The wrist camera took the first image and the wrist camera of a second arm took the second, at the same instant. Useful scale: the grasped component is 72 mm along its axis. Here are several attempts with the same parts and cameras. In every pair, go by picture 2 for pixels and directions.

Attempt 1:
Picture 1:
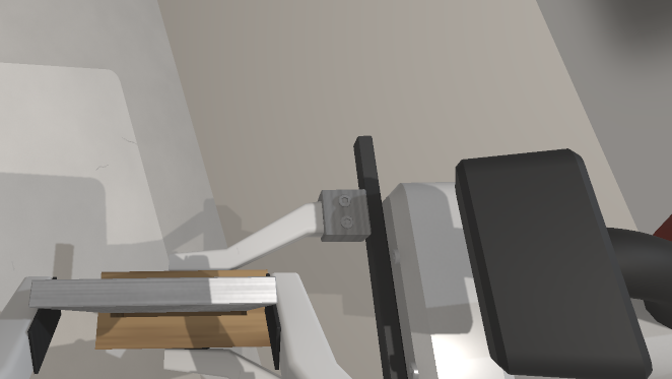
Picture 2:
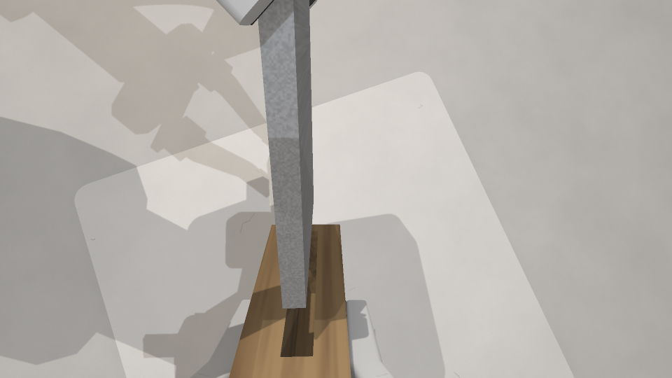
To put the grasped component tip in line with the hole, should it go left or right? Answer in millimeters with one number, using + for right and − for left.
0.0
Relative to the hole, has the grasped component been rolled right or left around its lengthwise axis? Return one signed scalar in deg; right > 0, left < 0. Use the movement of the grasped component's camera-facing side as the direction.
0
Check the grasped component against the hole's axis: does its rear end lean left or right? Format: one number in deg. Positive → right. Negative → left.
0
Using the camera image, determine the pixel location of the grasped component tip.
(302, 241)
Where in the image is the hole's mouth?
(303, 278)
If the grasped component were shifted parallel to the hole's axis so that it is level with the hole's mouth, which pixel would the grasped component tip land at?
(303, 278)
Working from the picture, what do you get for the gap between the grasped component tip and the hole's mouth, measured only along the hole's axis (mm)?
12.7

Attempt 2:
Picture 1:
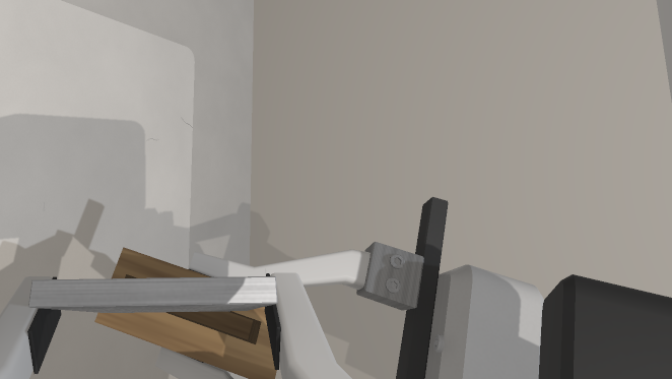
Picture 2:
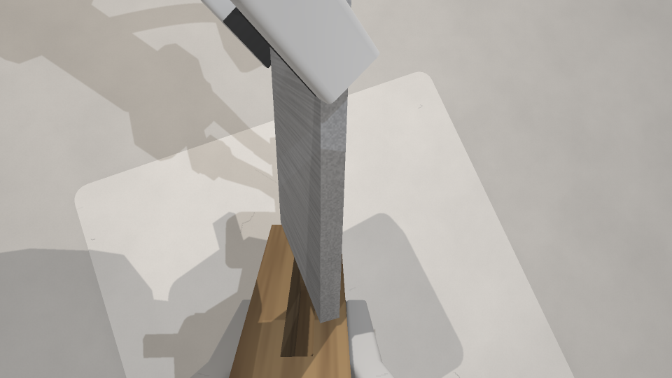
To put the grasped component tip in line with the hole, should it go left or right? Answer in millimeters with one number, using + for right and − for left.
-0.4
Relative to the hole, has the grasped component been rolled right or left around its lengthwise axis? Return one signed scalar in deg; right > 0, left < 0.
19
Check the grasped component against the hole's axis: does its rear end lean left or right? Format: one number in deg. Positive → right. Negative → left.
1
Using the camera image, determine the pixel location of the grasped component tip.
(304, 261)
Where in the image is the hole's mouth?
(303, 278)
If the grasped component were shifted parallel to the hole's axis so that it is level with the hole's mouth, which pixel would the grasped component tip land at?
(304, 268)
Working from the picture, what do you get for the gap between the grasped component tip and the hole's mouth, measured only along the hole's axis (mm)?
2.9
